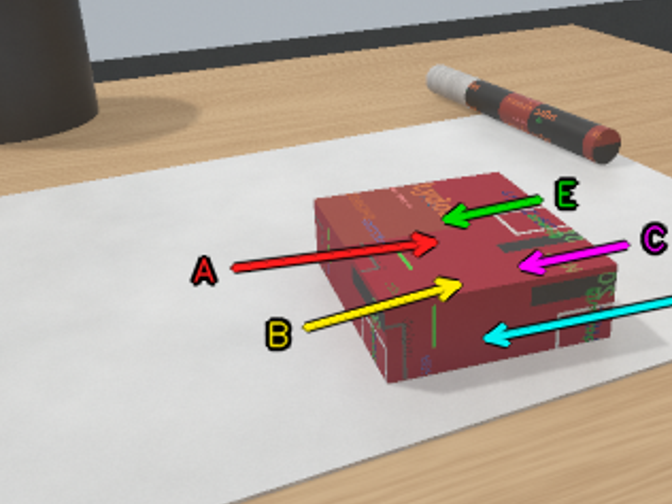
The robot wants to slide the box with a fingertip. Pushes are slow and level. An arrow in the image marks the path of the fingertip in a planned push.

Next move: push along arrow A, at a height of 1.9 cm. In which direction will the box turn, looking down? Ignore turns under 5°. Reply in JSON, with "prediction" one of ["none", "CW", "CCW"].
{"prediction": "none"}
